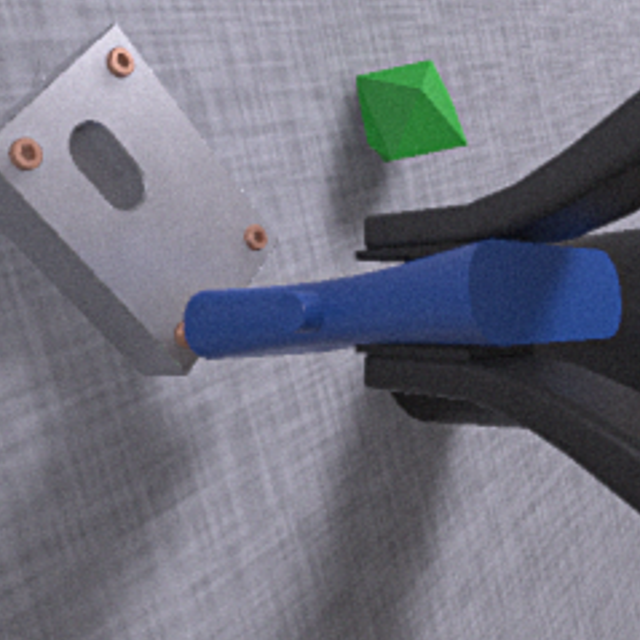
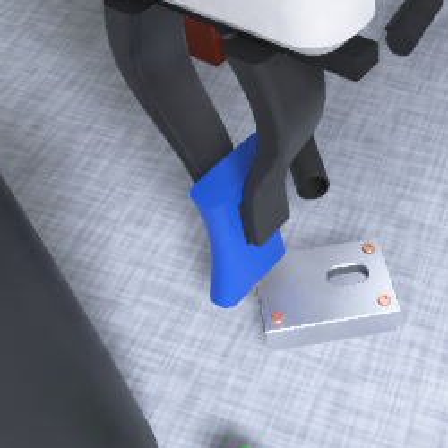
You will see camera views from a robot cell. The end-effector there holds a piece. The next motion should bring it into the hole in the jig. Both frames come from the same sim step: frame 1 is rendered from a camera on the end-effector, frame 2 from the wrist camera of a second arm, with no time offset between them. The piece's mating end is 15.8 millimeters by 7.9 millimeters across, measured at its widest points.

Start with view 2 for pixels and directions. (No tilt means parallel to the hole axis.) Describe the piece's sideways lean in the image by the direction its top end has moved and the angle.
Right, 2°

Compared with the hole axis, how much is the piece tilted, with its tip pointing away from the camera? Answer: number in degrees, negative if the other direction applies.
0

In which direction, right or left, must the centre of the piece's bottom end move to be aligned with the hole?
right

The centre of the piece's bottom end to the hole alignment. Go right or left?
right

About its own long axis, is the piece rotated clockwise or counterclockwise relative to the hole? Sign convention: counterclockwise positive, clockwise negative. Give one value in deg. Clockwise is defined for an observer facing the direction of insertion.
44

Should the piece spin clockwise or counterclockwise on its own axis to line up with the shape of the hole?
clockwise

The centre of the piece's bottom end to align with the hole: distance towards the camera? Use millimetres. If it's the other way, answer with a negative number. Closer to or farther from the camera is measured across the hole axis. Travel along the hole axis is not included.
-4.1

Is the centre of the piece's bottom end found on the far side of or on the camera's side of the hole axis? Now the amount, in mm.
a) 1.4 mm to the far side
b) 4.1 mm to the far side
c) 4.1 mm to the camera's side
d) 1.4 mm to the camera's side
c
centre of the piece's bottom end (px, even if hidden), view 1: (248, 325)
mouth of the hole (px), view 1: (109, 167)
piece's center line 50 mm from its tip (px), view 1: (483, 300)
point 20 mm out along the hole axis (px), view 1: (177, 138)
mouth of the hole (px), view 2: (347, 274)
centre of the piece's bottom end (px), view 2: (249, 280)
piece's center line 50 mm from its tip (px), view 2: (240, 190)
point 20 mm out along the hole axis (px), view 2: (349, 242)
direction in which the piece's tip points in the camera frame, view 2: [-0.08, 0.52, 0.85]
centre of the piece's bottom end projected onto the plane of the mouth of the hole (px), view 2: (250, 286)
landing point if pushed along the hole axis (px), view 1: (235, 326)
